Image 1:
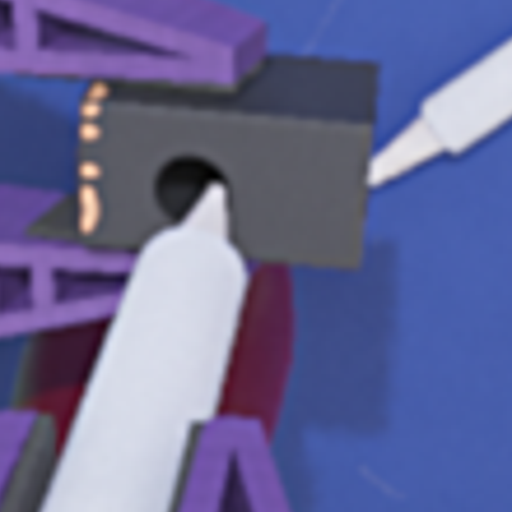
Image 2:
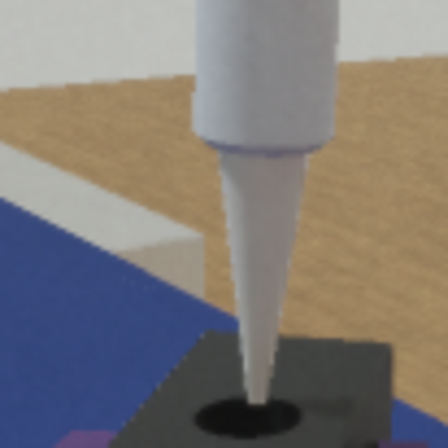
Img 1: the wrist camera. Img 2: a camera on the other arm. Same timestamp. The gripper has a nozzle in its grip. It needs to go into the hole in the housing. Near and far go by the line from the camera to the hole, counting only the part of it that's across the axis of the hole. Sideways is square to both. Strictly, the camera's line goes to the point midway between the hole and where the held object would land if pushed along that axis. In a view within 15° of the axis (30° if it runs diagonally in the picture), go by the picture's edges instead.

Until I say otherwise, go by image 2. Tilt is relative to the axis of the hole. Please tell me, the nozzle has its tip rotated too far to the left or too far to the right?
Too far to the left.
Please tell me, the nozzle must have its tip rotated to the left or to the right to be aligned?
To the right.
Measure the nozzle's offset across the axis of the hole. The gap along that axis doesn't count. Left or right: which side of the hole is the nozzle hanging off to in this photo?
right
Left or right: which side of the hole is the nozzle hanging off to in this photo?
right
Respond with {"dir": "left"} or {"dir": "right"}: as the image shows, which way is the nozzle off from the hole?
{"dir": "right"}
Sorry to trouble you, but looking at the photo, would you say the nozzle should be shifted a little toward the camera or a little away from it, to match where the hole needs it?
toward
